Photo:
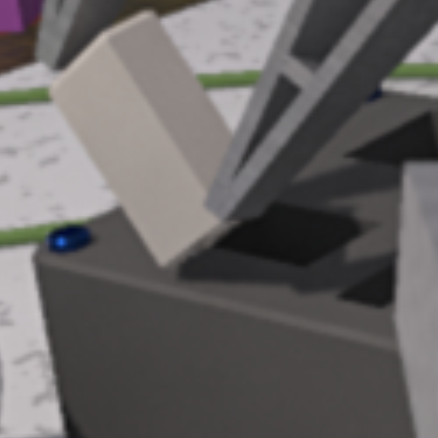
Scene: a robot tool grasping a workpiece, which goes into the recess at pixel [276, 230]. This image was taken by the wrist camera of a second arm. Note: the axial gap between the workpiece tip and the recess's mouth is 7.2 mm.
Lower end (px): (219, 236)
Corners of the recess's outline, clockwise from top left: (170, 237), (250, 196), (384, 223), (304, 267)
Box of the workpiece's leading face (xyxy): [173, 203, 266, 267]
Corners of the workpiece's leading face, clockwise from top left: (173, 267), (229, 225), (266, 203), (209, 246)
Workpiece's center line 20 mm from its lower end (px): (139, 113)
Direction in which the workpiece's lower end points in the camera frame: [0.54, 0.84, -0.09]
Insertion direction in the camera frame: [0.16, 0.92, 0.35]
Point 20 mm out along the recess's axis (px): (257, 99)
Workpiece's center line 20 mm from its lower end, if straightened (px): (197, 97)
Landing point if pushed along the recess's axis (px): (226, 284)
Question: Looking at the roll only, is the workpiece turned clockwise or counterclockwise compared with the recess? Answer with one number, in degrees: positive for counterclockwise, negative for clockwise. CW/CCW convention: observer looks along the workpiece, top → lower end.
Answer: -3
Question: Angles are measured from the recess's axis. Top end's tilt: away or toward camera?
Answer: away
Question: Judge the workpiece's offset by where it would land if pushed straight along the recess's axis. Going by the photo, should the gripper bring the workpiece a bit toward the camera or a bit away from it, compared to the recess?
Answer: A bit away from the camera, 17 mm.
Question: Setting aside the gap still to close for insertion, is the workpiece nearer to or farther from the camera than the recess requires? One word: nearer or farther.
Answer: nearer
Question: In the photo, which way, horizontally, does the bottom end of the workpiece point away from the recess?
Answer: Right
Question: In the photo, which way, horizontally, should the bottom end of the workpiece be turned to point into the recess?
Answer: Left
